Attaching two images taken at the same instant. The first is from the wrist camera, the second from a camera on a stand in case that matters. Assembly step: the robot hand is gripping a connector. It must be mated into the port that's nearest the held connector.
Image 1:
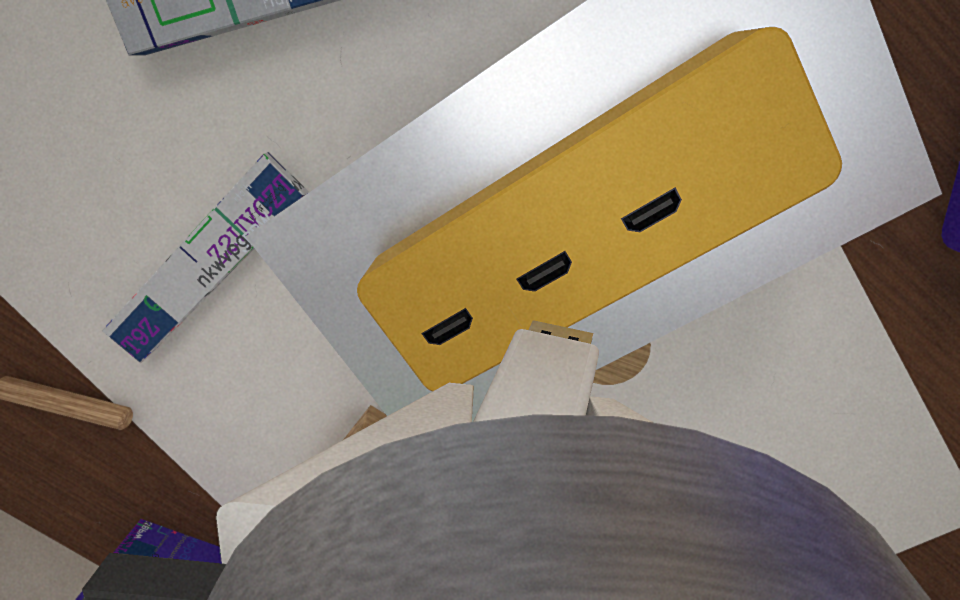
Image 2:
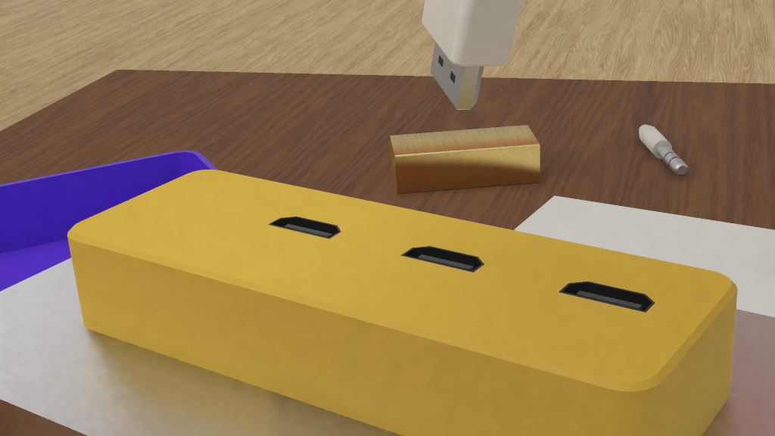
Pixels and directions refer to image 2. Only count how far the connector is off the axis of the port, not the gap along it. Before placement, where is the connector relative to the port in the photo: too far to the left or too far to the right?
It's too far to the right.
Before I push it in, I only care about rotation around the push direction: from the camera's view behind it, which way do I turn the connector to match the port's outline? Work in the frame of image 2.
Counterclockwise
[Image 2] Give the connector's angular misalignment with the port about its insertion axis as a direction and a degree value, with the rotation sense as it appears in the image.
clockwise 38 deg
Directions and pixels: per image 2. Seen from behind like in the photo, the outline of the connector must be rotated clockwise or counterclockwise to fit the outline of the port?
counterclockwise
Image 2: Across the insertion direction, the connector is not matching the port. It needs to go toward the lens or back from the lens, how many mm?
Toward the lens, 3.8 mm.
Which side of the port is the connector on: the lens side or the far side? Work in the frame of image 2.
the far side
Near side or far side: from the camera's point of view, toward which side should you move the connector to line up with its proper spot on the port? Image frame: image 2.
Near side
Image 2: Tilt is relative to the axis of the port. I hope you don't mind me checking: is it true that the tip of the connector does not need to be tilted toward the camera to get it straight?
No
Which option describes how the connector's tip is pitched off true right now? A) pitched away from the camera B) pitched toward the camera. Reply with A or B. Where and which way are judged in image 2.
A
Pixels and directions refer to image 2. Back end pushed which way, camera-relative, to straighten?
Away from the camera.
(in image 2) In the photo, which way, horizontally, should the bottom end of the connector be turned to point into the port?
Right
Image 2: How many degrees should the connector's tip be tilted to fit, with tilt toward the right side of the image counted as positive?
12°
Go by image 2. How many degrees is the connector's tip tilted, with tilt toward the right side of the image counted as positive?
-12°
